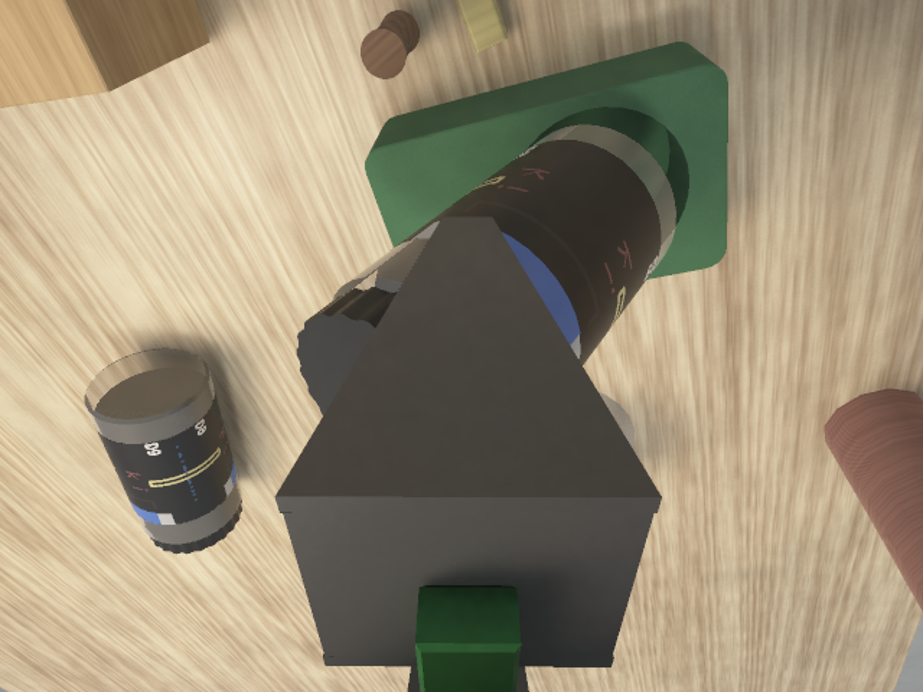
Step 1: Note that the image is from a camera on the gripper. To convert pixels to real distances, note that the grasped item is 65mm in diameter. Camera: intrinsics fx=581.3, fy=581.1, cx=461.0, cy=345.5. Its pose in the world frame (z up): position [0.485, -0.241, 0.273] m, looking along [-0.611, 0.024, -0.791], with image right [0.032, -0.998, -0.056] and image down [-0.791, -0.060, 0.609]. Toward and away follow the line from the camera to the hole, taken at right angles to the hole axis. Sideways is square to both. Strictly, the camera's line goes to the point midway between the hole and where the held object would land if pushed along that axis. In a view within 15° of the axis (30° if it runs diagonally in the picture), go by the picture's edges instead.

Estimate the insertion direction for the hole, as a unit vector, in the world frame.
[0.00, 0.00, -1.00]

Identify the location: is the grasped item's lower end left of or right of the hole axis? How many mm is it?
Left, 3 mm

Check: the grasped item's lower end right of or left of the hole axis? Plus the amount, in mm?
Left, 3 mm

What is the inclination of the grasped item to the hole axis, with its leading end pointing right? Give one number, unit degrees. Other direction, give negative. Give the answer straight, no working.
30

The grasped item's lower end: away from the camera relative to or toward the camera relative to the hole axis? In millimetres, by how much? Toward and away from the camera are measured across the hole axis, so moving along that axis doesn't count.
Toward, 5 mm

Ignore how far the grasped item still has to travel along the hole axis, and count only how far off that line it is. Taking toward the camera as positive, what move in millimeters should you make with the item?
-5 mm

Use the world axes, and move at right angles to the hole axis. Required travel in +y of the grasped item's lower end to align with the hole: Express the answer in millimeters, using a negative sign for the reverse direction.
-5

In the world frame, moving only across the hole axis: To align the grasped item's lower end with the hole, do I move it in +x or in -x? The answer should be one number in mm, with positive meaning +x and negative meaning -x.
-4

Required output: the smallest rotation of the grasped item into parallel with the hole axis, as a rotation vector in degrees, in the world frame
[31, 6, 0]
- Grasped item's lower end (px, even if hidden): [592, 208]
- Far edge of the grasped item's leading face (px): [608, 277]
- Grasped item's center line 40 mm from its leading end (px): [543, 257]
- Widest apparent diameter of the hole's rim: 185 px
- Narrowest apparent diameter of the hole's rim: 161 px
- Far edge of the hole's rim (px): [619, 269]
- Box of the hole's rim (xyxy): [509, 107, 688, 274]
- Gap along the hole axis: 18 mm
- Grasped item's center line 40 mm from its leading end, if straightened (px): [607, 259]
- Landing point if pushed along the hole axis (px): [587, 189]
